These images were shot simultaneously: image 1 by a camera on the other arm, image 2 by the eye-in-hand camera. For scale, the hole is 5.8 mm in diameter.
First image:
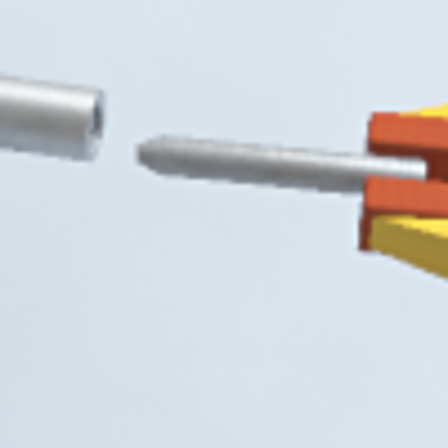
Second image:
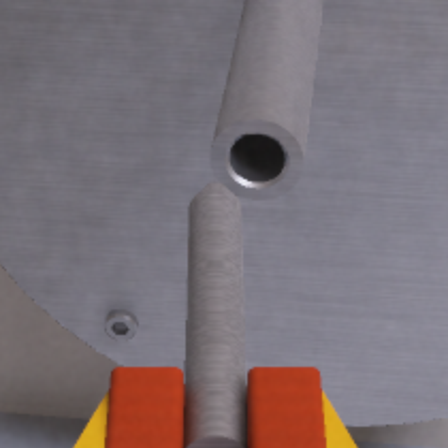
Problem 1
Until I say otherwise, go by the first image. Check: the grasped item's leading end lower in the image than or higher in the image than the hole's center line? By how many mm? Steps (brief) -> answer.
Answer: Tip at (137, 152), hole at (96, 125)
Gap along the axis ≈ 6.2 mm
Pushed straight in, it lands at (89, 145)
Its miss has a component of 20.6 px toward the bottom of the picture
Scale that way ≈ 7.76 px/mm
Offset = 20.6 / 7.76 = 2.7 mm
So: Lower, 2.7 mm
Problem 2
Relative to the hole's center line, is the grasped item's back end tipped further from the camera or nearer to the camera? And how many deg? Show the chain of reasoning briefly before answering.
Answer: If it were straight, the grasped item would be seen about 79° from end-on
It's seen about 86° from end-on
Its back end leans 86 - 79 = 7° further from the camera, so its tip points nearer to the camera
So: Further, 7 deg
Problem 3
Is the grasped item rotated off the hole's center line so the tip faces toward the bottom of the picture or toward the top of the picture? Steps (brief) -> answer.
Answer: Tip at (137, 152)
20 mm back along its center line: (295, 168)
If it were straight, that would be at (293, 176)
The difference has a component of 7.9 px toward the top of the picture
At about 7.98 px/mm, that's 7.9 / 7.98 = 1.0 mm
Its back end leans asin(1.0 / 20) = 3° that way, so its tip points toward the bottom of the picture
So: Down
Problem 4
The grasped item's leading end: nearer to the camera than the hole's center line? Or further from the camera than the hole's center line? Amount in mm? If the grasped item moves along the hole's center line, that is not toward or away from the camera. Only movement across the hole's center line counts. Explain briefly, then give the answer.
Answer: The first image: tip at (137, 152), hole at (96, 125)
The second image: tip at (215, 191), hole at (256, 160)
Let g be the gap along the axis, d the offset away from the first image's camera, and s the offset downward in the first image
s ≈ 2.7 mm
In the first image it looks 5.6 mm out along the axis: 0.98 g + 0.21 d = 5.6
In the second image it looks -3.5 mm across the axis (right is positive): 0.76 d - 0.65 s = -3.5
Solving: g = 6.2 mm, d = -2.3 mm
So: Nearer, 2.3 mm
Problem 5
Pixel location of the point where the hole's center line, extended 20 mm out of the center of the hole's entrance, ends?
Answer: (249, 148)
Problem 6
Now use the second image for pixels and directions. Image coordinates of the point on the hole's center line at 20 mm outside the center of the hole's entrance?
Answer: (236, 275)
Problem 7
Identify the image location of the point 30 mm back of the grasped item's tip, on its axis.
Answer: (215, 406)
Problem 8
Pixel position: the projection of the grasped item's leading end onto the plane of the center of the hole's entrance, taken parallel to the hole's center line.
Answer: (222, 158)
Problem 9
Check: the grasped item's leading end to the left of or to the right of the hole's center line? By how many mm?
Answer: Left, 3.5 mm
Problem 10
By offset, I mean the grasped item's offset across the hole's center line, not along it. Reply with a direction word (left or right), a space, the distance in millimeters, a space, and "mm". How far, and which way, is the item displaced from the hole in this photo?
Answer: left 3.5 mm
